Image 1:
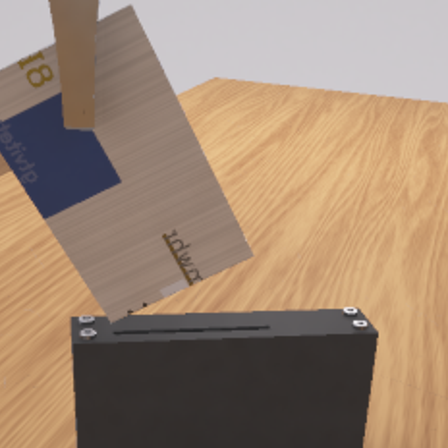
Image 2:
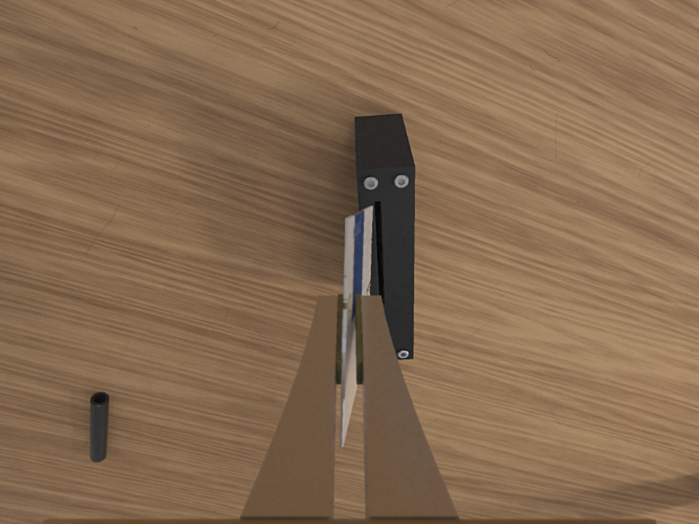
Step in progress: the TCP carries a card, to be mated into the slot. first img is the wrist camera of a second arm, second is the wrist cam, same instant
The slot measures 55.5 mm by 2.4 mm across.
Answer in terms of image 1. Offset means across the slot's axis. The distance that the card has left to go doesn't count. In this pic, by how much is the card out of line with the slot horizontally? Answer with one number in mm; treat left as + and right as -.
+4.2 mm
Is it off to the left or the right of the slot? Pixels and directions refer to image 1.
left
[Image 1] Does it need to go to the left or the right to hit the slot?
right
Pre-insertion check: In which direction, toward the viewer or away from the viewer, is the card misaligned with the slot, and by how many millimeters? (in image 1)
Toward the viewer, 5.7 mm
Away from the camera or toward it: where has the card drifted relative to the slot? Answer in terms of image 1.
Toward it
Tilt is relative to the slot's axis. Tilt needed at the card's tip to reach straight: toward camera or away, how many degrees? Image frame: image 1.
Toward, 9°
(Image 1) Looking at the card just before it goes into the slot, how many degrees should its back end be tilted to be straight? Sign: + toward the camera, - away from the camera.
-9°
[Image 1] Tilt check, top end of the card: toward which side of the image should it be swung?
Right
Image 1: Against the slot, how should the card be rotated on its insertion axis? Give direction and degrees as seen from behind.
Anticlockwise 4°
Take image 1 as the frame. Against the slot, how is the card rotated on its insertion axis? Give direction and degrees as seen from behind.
Clockwise 4°
